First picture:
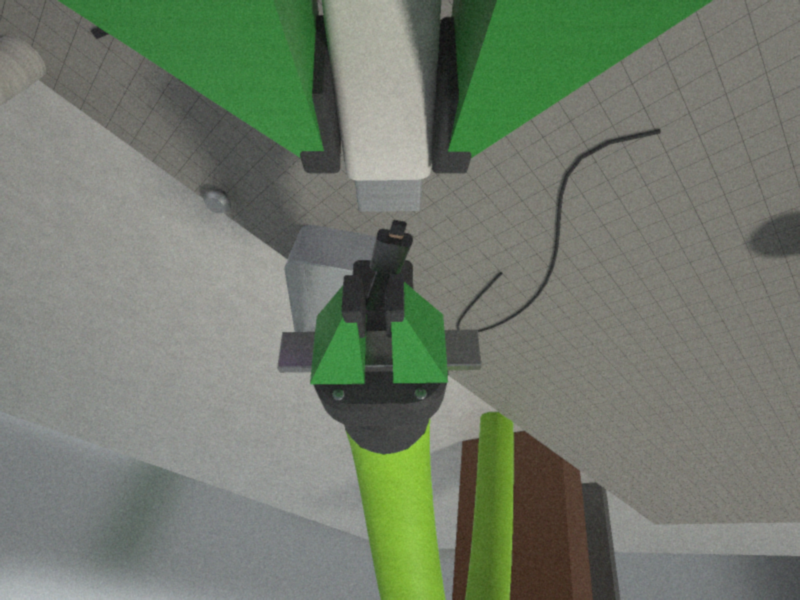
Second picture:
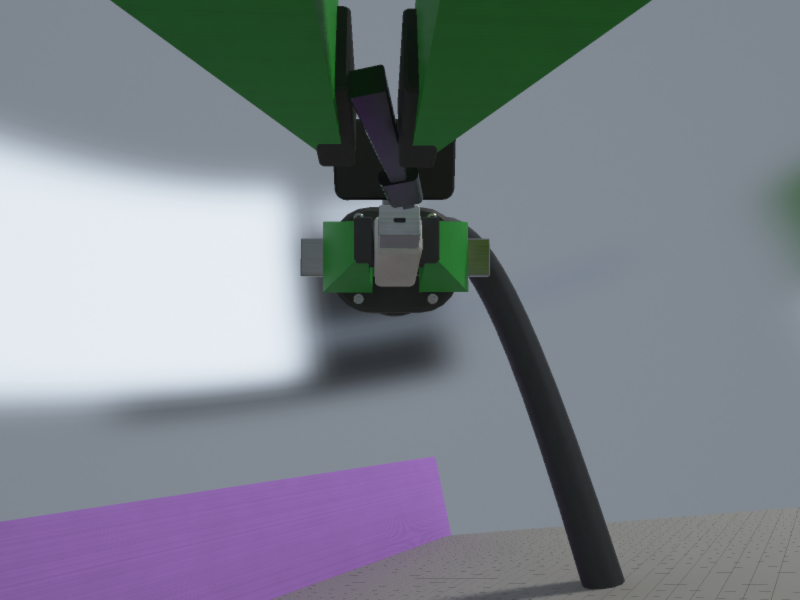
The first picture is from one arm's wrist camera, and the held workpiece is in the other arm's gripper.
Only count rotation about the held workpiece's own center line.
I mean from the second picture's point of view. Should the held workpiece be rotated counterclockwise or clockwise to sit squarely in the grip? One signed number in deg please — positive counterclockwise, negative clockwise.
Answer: -8
